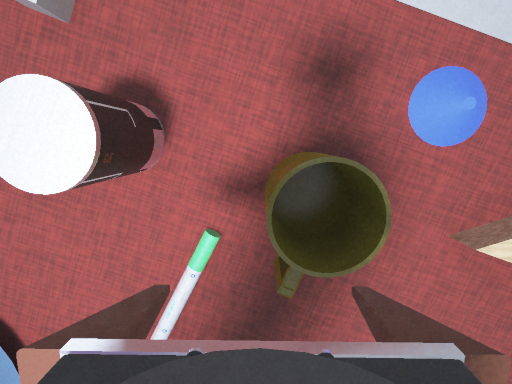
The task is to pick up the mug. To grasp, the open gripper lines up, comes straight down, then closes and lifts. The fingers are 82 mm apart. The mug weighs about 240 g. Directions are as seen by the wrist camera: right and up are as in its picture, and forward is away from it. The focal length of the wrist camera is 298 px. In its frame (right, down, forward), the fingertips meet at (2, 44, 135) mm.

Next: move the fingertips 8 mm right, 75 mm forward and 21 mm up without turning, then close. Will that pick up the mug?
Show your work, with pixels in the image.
Open fingertips: (212, 224) and (329, 225)
Their height above the table: 86 mm
Way in: clear.
The fingers overlap it by 6 mm from their tips.
Width at the pads: 4 mm
Once gripped, the pads press on it head-on.
Weight: about 240 g
Center of mass: (311, 209), 38 mm horizontally from the middle of where it's gripped
The pads can hold that.
Answer: Yes
